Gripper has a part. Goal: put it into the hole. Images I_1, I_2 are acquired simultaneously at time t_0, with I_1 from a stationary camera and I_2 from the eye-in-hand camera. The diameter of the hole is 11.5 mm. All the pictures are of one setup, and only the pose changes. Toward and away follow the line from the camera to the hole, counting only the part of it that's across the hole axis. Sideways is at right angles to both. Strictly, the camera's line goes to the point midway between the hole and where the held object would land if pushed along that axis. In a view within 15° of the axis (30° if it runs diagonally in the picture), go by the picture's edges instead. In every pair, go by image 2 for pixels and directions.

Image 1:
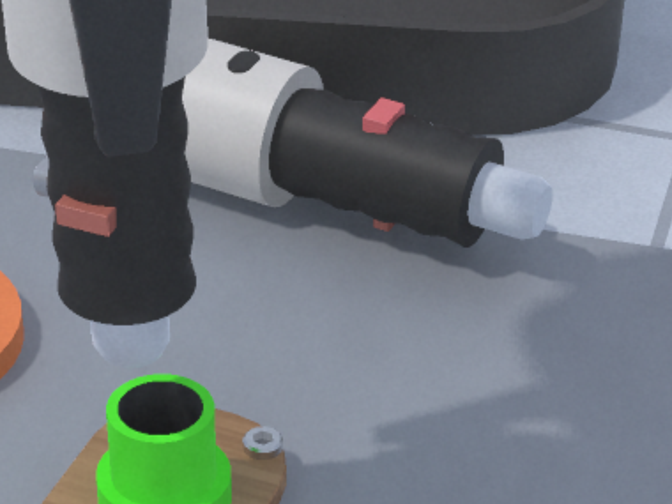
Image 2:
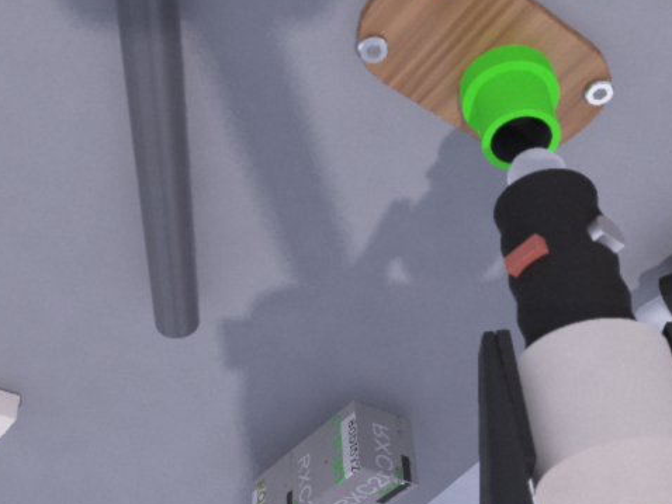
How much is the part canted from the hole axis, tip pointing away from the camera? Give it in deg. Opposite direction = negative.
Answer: 0.7
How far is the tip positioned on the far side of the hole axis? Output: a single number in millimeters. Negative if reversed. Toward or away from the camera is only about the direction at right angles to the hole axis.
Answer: -3.1
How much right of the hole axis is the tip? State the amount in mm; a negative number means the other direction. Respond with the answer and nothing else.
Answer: 1.0
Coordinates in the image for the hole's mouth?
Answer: [521, 140]
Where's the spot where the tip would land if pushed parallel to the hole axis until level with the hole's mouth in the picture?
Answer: [523, 126]

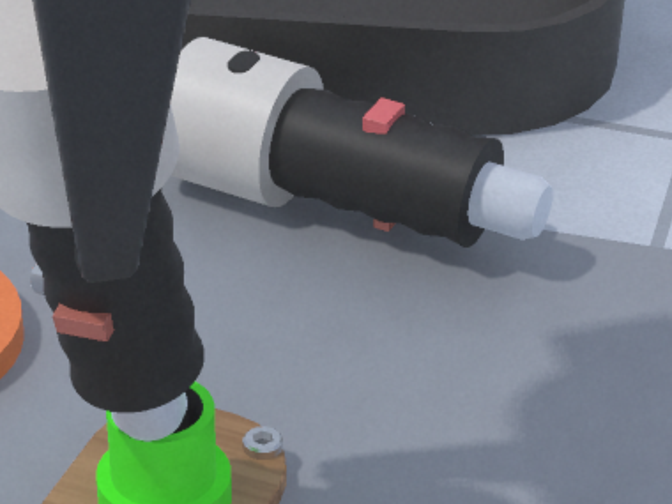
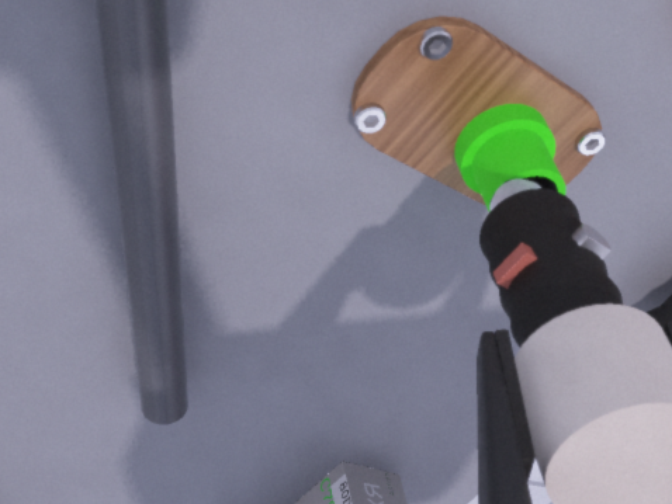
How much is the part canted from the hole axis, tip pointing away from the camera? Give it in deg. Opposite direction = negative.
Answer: 10.8
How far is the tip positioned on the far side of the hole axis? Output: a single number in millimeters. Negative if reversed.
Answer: -2.8
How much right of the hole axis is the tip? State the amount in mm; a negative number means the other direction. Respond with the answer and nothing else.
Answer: -1.9
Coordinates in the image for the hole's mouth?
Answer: [527, 200]
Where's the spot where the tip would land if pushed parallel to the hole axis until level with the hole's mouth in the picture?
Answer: [513, 195]
